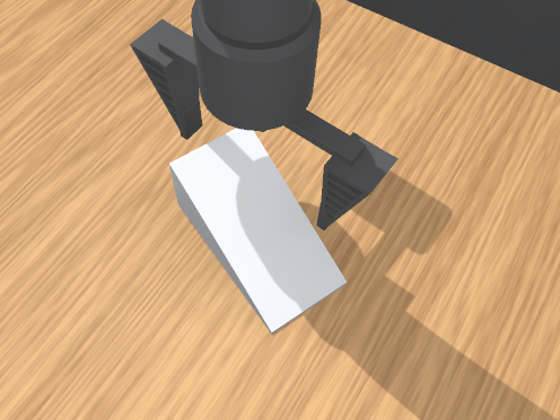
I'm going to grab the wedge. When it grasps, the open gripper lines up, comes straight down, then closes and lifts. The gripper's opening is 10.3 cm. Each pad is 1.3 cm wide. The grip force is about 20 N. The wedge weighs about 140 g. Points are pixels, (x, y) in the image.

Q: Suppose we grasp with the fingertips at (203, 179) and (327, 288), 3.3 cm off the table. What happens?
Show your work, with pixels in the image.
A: Way in: a finger hits the wedge at (203, 155).
Answer: A finger hits the wedge on the way in.
